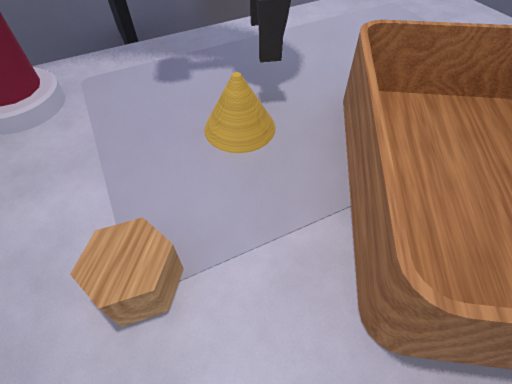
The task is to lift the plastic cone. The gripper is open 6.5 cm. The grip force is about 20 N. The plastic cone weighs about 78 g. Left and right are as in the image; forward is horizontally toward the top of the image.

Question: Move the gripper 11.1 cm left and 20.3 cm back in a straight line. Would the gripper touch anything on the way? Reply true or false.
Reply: true
